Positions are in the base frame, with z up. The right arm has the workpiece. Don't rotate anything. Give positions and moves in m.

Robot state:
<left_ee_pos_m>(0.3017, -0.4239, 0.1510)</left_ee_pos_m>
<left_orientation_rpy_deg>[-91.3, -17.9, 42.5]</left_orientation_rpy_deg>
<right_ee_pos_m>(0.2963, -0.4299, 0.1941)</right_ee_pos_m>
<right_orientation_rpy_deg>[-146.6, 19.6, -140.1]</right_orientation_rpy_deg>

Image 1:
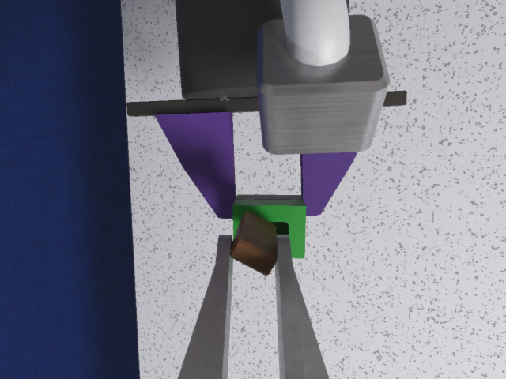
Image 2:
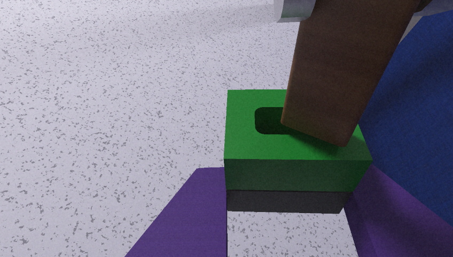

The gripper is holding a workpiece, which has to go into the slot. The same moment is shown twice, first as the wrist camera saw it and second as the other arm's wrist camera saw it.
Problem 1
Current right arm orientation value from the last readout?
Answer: [-146.6, 19.6, -140.1]
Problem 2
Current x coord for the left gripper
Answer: 0.3017
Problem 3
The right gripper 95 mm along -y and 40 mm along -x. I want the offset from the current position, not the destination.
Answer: (-0.0400, -0.0950, 0.0000)
